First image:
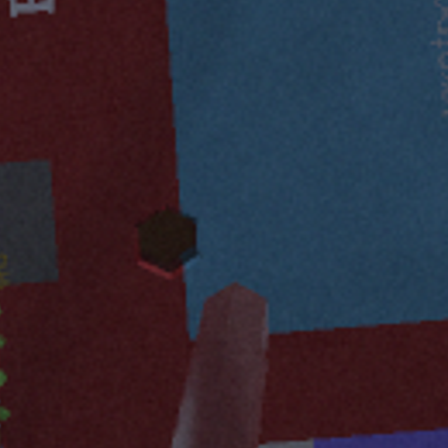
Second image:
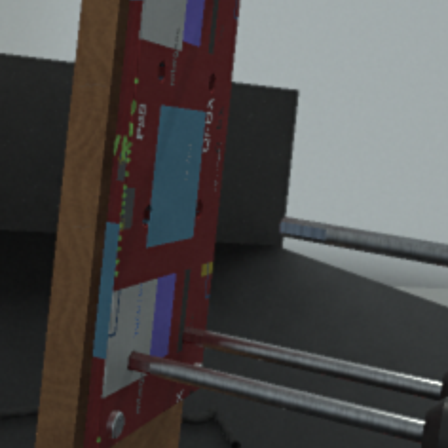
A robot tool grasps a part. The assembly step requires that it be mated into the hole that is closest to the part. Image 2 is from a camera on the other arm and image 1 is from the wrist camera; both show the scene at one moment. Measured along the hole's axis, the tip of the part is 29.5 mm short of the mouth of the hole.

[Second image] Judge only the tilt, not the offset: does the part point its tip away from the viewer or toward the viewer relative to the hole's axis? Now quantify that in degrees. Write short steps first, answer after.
If it were straight, the part would be seen about 75° from end-on
It's seen about 66° from end-on
Its rear end leans 75 - 66 = 9° toward the viewer, so its tip points away from the viewer
Answer: 9° away
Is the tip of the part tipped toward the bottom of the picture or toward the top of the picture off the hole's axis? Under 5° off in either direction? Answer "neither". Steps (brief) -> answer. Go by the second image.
Tip at (282, 226)
20 mm back along its center line: (379, 243)
If it were straight, that would be at (383, 241)
The difference has a component of 2.4 px toward the bottom of the picture
At about 5.25 px/mm, that's 2.4 / 5.25 = 0.5 mm
Its rear end leans asin(0.5 / 20) = 1° that way, so its tip points toward the top of the picture
Answer: neither
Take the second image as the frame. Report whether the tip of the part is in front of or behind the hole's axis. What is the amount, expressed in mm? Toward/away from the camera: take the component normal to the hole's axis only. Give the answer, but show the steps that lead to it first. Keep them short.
The second image: tip at (282, 226), hole at (147, 216)
The first image: tip at (236, 315), hole at (168, 242)
Let g be the gap along the axis, d the offset away from the second image's camera, and s the offset downward in the second image
s ≈ -2.2 mm
In the second image it looks 27.4 mm out along the axis: 0.92 g + 0.4 d = 27.4
In the first image it looks 2.0 mm across the axis (right is positive): 0.9 d - 0.43 s = 2.0
Solving: g = 29.3 mm, d = 1.2 mm
Answer: 1.2 mm behind
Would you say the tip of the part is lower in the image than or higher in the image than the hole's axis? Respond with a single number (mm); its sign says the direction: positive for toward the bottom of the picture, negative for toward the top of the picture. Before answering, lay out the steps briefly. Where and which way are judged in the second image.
Tip at (282, 226), hole at (147, 216)
Gap along the axis ≈ 29.5 mm
Pushed straight in, it lands at (151, 206)
Its miss has a component of 10.3 px toward the top of the picture
Scale that way ≈ 4.61 px/mm
Offset = 10.3 / 4.61 = 2.2 mm
Answer: -2.2
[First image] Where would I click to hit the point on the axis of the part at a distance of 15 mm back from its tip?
(224, 389)
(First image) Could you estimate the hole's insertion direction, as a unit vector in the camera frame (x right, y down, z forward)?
[-0.04, -0.06, 1.00]
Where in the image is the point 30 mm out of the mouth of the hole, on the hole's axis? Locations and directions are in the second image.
(282, 237)
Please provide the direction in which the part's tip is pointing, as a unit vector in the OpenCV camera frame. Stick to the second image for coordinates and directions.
[-0.80, -0.09, 0.59]
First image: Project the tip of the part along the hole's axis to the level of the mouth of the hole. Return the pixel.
(186, 211)
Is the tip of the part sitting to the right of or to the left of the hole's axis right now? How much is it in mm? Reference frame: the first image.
1.2 mm right
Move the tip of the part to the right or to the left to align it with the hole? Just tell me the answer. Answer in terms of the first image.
left
